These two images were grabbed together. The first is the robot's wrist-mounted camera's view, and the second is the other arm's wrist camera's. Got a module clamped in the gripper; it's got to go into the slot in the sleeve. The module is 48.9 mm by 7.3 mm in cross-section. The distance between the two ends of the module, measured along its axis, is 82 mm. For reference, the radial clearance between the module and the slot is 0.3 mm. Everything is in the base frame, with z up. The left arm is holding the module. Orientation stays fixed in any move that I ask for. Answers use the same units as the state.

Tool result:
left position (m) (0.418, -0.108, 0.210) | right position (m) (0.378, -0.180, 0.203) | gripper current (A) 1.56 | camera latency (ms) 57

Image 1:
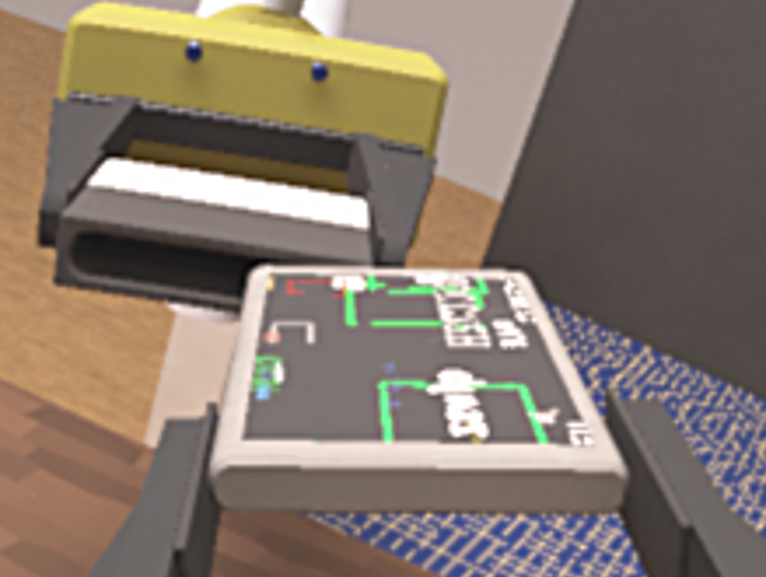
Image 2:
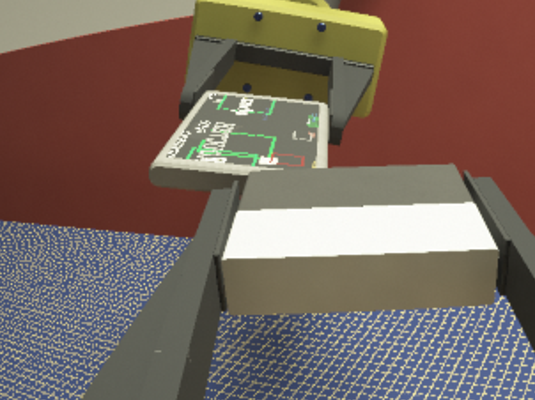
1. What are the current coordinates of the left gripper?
(0.418, -0.108, 0.210)
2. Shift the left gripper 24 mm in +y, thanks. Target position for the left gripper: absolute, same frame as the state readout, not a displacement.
(0.418, -0.084, 0.210)
